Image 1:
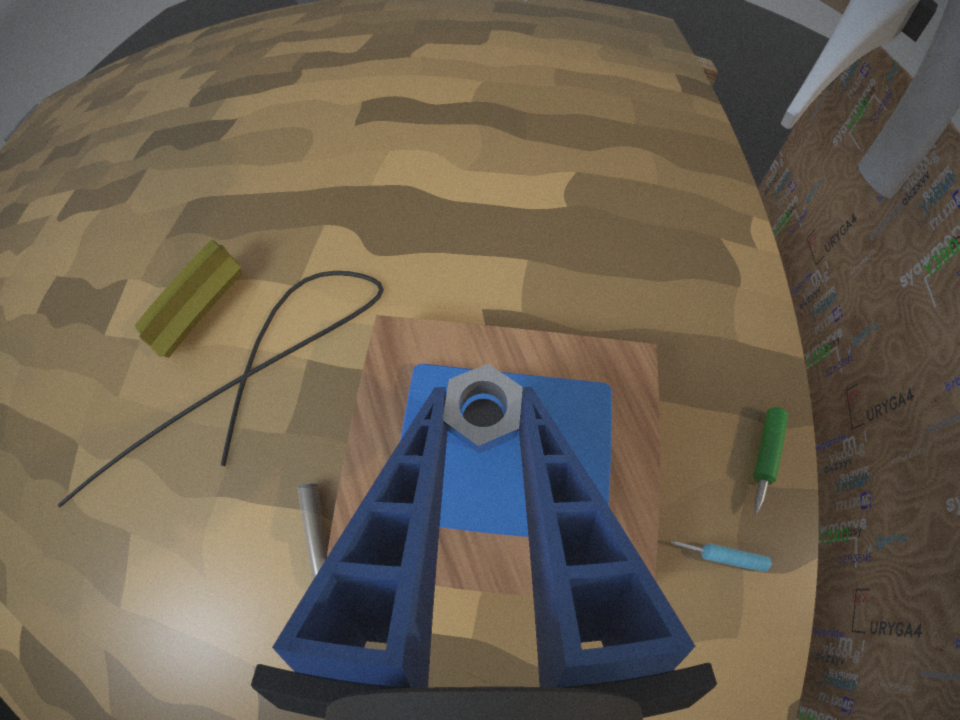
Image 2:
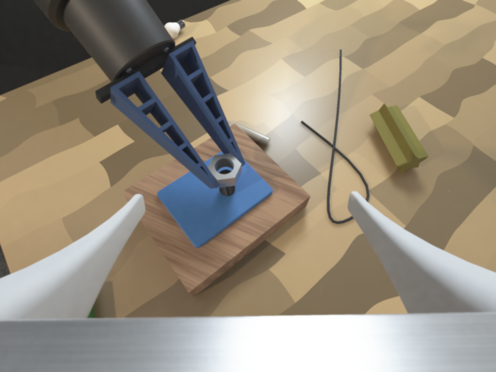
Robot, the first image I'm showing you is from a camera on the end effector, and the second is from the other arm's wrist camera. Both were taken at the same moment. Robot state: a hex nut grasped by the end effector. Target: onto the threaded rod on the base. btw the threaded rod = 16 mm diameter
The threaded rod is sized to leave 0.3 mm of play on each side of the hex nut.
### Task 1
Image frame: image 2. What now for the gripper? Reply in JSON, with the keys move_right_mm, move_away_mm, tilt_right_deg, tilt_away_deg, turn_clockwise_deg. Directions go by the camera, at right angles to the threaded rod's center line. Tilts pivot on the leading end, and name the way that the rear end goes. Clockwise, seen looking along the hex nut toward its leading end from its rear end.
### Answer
{"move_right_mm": 0.0, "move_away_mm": 0.0, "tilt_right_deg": 0, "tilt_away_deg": 0, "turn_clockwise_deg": 0}
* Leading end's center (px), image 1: (483, 414)
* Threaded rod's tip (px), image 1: (483, 417)
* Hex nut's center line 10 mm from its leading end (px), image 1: (483, 406)
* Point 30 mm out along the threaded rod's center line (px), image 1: (483, 390)
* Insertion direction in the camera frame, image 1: [0.00, 0.40, 0.91]
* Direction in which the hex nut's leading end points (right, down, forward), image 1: [0.01, 0.40, 0.91]
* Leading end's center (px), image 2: (225, 174)
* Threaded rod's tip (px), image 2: (225, 176)
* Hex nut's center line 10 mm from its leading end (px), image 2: (224, 168)
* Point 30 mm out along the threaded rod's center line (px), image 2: (223, 156)
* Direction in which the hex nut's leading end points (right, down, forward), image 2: [0.00, 0.50, 0.87]
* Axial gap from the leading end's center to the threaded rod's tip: 0.3 cm
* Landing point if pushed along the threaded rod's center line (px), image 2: (225, 176)
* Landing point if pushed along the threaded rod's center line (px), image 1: (483, 417)
